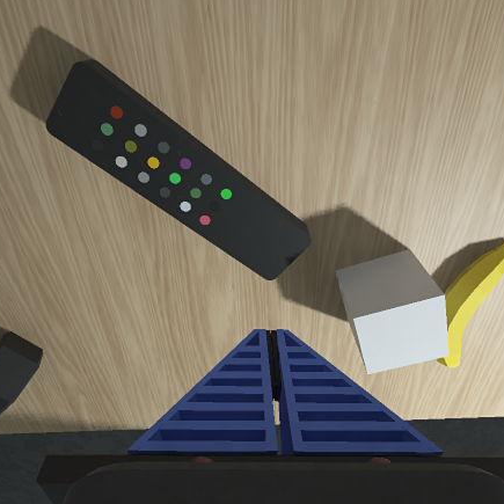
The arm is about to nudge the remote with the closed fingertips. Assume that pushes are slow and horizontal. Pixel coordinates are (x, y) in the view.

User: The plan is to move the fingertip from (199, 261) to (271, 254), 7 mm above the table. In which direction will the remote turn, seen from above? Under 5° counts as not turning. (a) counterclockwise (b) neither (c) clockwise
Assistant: a
